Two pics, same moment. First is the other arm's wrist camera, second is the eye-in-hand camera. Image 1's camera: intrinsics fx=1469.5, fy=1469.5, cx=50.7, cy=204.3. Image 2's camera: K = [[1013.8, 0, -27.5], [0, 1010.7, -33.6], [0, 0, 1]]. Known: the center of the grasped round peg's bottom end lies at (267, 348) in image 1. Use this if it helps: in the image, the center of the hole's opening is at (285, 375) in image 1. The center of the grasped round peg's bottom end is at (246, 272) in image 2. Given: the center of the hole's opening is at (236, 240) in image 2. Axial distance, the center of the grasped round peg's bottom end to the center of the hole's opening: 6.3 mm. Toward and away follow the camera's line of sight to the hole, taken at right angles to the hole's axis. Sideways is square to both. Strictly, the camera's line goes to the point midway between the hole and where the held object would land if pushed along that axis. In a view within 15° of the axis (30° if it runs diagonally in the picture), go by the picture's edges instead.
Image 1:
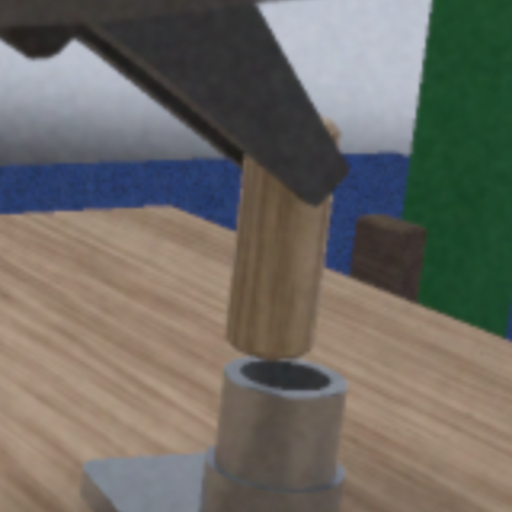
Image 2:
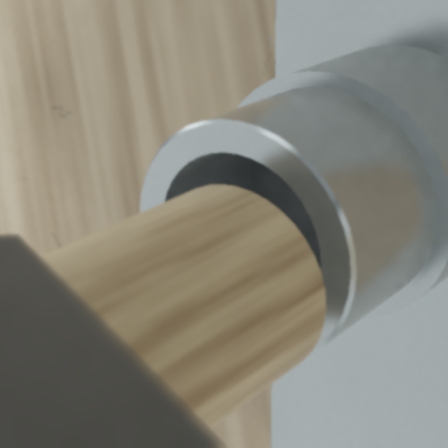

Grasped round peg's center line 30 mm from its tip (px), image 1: (283, 218)
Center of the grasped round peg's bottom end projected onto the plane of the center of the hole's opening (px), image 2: (277, 255)
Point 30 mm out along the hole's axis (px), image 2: (64, 331)
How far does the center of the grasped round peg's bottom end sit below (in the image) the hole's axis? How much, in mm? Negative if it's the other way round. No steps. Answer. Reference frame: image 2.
3
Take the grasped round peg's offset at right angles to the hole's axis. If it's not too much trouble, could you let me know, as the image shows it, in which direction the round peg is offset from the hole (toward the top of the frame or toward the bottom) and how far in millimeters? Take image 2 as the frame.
Toward the bottom of the frame, 3 mm
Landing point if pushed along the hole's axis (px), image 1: (264, 375)
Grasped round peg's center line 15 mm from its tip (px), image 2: (163, 319)
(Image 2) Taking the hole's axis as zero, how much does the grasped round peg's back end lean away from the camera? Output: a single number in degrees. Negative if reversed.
0.0
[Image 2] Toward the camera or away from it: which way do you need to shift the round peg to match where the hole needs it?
Away
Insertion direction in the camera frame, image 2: [0.72, -0.10, 0.69]
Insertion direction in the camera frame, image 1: [-0.08, 0.97, 0.22]
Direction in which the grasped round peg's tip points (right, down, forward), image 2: [0.72, -0.10, 0.69]
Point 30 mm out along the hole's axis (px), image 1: (301, 246)
